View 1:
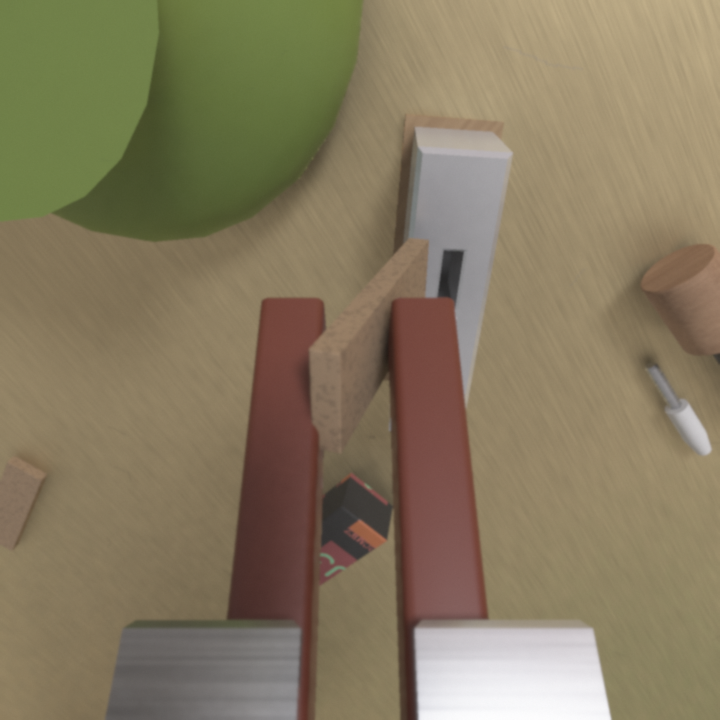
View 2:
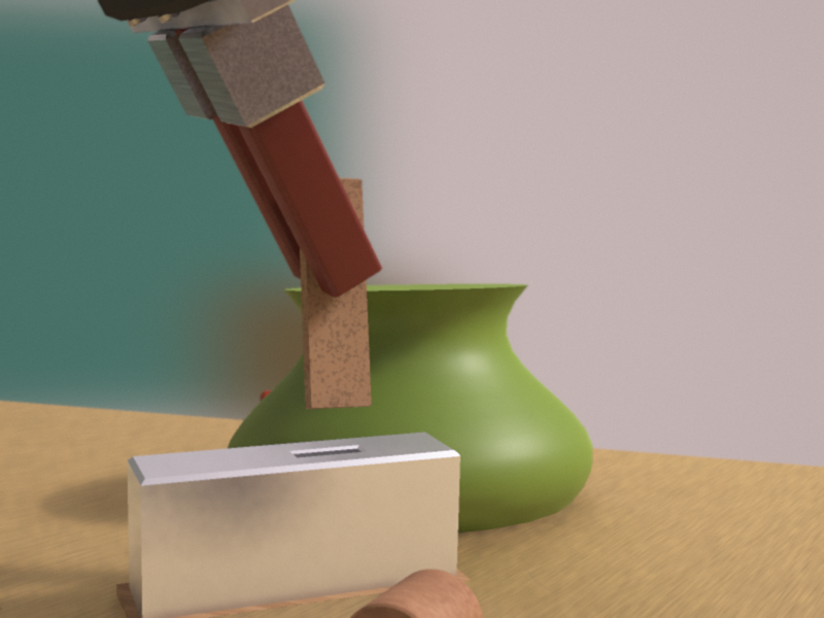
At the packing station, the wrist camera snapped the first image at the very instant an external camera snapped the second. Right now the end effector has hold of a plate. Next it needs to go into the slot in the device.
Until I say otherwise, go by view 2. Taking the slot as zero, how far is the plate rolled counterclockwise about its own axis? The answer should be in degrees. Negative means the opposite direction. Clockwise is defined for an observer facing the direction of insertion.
3
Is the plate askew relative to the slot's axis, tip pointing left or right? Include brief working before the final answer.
Tip at (338,407)
20 mm back along its center line: (335,331)
If it were straight, that would be at (339,331)
The difference has a component of 4.0 px left
At about 3.86 px/mm, that's 4.0 / 3.86 = 1.0 mm
Its rear end leans asin(1.0 / 20) = 3° that way, so its tip points right
Final answer: Right
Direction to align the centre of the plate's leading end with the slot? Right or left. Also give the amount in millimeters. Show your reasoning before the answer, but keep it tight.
Tip at (338,407), slot at (328,451)
Gap along the axis ≈ 8.8 mm
Pushed straight in, it lands at (338,440)
Its miss has a component of 9.5 px right
Scale that way ≈ 3.91 px/mm
Offset = 9.5 / 3.91 = 2.4 mm
Final answer: 2.4 mm left
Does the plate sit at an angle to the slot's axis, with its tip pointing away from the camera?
No
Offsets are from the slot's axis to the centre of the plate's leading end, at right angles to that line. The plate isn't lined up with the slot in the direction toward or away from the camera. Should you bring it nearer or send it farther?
Nearer
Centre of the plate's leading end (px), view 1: (417,273)
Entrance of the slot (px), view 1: (449,284)
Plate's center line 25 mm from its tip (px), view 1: (389,312)
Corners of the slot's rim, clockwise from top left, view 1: (443,250), (464,252), (454,315), (435,314)
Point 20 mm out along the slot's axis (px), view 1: (456,318)
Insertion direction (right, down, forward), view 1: [0.07, -0.50, 0.87]
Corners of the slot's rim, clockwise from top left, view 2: (292,451), (357,445), (363,451), (298,456)
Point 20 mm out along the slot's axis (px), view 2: (329,373)
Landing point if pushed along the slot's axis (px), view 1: (416,260)
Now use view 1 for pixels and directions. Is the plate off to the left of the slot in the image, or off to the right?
It's off to the left.
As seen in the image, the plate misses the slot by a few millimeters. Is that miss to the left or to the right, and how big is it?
To the left, 7.2 mm
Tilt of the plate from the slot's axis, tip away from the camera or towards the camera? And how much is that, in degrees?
5° away
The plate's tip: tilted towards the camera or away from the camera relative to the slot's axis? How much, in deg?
5° away
